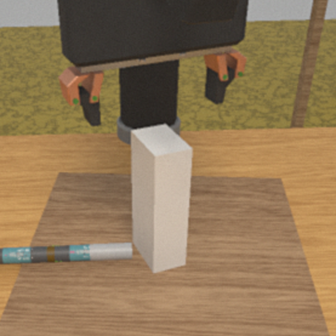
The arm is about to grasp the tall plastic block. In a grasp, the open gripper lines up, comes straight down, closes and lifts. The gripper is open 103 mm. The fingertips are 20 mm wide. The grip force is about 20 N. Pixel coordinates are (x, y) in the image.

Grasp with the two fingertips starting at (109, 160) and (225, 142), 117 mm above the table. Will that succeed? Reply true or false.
true
